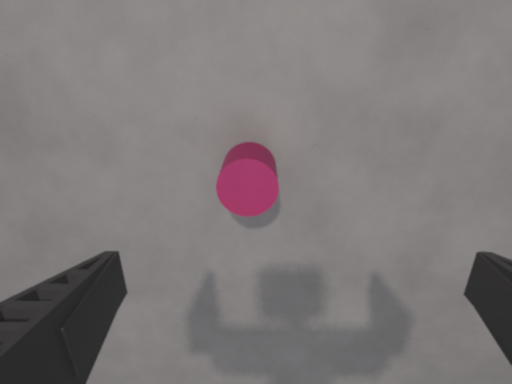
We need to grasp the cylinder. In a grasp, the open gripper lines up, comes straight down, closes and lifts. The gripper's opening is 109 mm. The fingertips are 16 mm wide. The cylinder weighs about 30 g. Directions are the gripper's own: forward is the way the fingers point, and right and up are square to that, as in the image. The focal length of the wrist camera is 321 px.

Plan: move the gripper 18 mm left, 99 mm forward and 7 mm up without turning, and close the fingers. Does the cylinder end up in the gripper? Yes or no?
Yes

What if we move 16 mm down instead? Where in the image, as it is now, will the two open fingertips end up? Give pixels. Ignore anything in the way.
[131, 311] and [457, 313]

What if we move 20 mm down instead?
[133, 319] and [454, 321]

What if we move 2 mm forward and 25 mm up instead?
[111, 197] and [486, 197]

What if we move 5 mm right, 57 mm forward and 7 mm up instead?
[179, 184] and [412, 183]

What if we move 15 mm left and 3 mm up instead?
[75, 264] and [423, 265]
